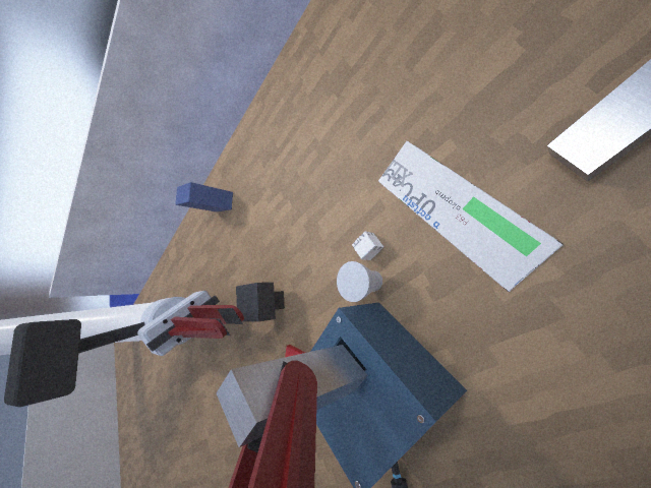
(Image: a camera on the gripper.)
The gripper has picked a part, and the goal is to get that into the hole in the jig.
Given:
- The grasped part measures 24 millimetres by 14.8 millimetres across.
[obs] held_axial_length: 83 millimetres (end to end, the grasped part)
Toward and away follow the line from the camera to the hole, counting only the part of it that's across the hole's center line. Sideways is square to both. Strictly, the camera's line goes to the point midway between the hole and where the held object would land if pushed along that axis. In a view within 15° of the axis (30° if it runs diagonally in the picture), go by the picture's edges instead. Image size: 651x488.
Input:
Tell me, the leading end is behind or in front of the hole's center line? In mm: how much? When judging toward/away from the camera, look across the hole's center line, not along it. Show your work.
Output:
Leading end at [348, 367], hole at [346, 361]
Gap along the axis ≈ 2.0 mm
Pushed straight in, it lands at [350, 366]
Its miss has a component of 1.7 px toward the viewer
Scale that way ≈ 1.18 px/mm
Offset = 1.7 / 1.18 = 1.4 mm
=> in front, 1.4 mm
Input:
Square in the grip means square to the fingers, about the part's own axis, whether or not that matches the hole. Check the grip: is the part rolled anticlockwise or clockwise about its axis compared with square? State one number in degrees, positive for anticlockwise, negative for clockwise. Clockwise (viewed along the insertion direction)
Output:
3
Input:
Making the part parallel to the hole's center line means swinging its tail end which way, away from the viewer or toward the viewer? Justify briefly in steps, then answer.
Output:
Leading end at [348, 367]
50 mm back along its center line: [292, 386]
If it were straight, that would be at [286, 392]
The difference has a component of 6.5 px toward the viewer
At about 1.27 px/mm, that's 6.5 / 1.27 = 5.1 mm
Its tail end leans asin(5.1 / 50) = 6° that way, so its leading end points away from the viewer
=> away
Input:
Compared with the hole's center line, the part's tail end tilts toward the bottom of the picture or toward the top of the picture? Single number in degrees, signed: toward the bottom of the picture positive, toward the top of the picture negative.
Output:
-1
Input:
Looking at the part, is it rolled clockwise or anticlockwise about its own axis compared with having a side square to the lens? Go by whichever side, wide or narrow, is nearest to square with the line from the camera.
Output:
anticlockwise
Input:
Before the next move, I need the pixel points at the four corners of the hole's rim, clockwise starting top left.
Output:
[340, 338], [365, 369], [352, 385], [329, 354]
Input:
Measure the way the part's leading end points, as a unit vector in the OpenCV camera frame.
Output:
[0.61, 0.16, 0.77]
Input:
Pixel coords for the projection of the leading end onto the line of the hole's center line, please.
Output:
[344, 362]
